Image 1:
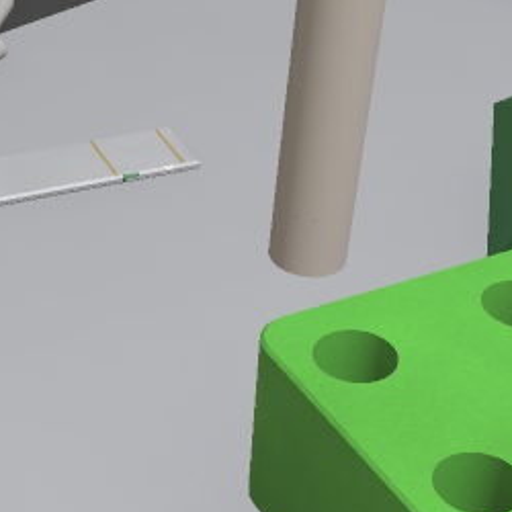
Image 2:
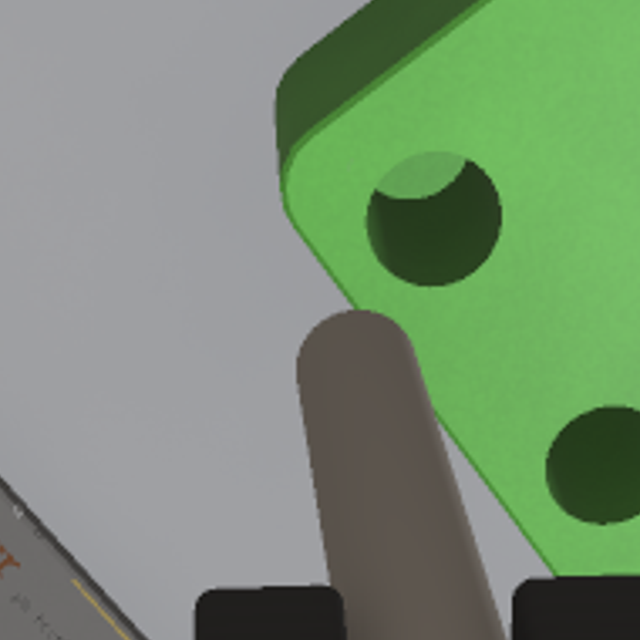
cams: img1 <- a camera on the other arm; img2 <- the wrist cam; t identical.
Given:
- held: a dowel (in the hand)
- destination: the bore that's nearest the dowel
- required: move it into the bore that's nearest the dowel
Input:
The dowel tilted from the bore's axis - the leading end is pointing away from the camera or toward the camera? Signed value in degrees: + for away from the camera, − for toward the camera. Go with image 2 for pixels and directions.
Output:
1
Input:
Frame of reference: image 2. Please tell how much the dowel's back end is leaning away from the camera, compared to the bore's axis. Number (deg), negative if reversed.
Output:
-1
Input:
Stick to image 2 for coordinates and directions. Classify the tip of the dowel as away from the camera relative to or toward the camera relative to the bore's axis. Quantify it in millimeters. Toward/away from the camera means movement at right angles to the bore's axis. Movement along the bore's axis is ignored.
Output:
Away, 5.2 mm
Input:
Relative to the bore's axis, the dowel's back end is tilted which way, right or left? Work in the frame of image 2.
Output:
Right
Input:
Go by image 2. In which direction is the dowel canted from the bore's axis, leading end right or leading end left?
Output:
Left
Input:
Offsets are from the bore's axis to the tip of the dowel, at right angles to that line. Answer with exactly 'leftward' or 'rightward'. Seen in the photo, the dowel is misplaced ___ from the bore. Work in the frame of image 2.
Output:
leftward
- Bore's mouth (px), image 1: (355, 355)
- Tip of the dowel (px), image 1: (307, 255)
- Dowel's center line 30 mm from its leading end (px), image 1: (332, 68)
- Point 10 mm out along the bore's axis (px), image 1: (362, 305)
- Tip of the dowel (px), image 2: (356, 369)
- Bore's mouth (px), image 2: (434, 220)
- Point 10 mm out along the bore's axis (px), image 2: (442, 249)
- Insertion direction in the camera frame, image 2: [-0.02, -0.53, 0.84]
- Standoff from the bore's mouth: 23.1 mm
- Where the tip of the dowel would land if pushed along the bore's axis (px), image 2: (345, 291)
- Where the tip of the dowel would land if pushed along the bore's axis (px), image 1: (295, 377)
